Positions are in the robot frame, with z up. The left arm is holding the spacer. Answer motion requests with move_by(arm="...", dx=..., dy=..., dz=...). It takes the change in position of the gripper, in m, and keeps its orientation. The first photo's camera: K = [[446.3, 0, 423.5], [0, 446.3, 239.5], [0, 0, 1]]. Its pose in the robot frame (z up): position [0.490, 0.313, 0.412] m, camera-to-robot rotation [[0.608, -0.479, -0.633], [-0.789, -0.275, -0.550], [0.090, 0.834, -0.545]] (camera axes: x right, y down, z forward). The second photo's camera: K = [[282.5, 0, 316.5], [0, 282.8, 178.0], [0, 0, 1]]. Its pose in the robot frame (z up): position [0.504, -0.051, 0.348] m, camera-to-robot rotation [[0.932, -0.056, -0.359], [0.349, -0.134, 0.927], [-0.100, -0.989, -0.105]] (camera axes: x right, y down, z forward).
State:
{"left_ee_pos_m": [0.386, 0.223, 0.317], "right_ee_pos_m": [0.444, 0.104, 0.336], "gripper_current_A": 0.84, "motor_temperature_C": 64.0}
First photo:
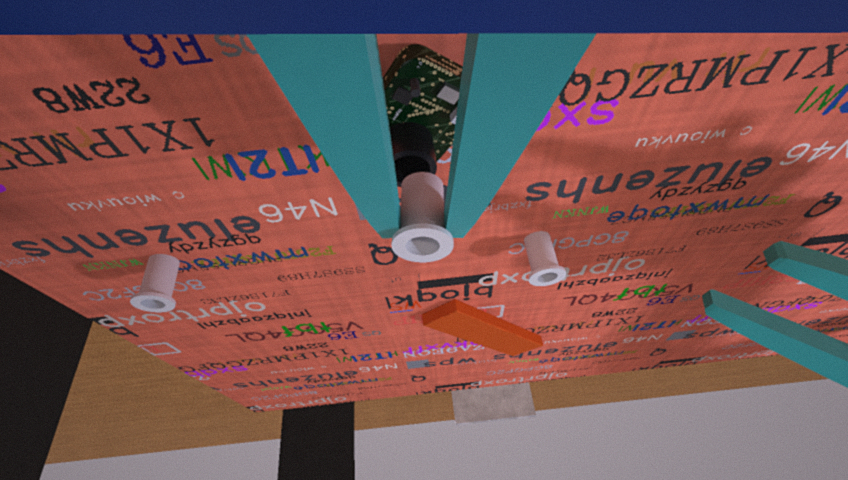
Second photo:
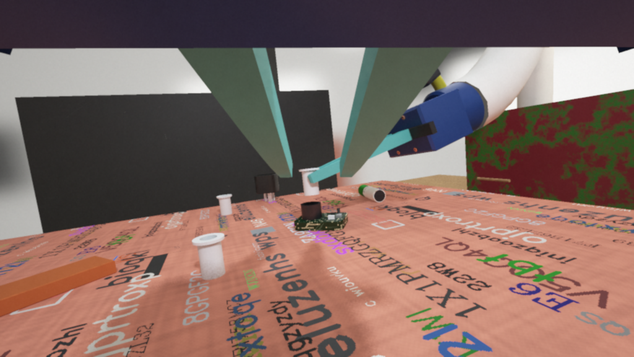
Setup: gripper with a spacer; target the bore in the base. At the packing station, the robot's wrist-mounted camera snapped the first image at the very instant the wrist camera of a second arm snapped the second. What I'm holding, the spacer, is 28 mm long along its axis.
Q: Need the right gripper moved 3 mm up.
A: move_by(arm="right", dx=0.000, dy=0.000, dz=0.003)
